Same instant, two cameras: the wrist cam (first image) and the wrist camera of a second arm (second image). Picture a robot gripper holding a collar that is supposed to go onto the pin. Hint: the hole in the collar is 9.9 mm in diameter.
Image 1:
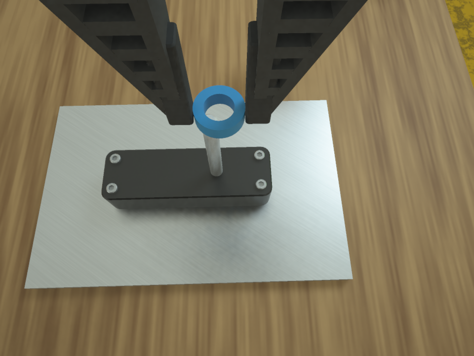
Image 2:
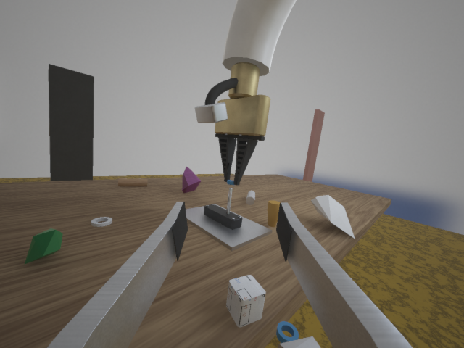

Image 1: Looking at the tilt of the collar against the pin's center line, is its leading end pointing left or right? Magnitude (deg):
0 degrees
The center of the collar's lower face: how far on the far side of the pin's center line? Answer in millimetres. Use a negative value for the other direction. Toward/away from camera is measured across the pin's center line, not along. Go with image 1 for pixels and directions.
-4.6
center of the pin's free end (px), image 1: (208, 119)
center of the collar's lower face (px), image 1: (219, 116)
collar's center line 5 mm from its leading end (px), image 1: (219, 108)
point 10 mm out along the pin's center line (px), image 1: (206, 103)
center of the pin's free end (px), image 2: (230, 188)
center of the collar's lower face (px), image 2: (231, 184)
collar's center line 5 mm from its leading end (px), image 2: (231, 181)
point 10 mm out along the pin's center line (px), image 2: (231, 182)
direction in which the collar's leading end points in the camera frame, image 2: [-0.12, 0.98, 0.14]
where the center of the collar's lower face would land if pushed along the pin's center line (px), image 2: (230, 188)
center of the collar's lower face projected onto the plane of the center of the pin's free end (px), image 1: (220, 129)
